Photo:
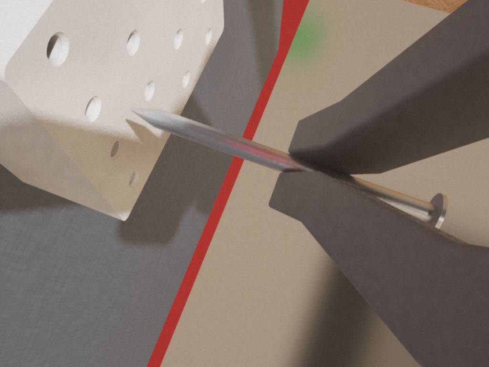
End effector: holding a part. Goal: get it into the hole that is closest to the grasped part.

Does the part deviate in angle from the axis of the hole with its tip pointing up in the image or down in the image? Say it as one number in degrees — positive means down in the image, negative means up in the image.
-0.2
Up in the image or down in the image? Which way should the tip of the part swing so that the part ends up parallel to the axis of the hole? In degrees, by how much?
0.2 degrees down
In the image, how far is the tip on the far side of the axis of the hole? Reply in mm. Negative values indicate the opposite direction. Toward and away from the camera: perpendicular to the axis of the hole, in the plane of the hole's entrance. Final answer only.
+0.6
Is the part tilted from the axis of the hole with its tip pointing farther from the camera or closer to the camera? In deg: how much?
1.5 degrees closer
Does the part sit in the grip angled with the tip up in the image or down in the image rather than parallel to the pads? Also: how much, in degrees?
0.1 degrees down
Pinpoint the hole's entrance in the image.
[93, 109]
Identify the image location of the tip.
[131, 109]
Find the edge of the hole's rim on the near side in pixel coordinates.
[88, 107]
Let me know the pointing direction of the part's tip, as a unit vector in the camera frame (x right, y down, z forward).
[-0.94, -0.34, 0.11]
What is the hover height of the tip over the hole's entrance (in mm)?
9.6
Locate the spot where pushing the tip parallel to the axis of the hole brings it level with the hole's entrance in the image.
[98, 97]
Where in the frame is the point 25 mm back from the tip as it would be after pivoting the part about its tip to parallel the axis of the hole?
[222, 140]
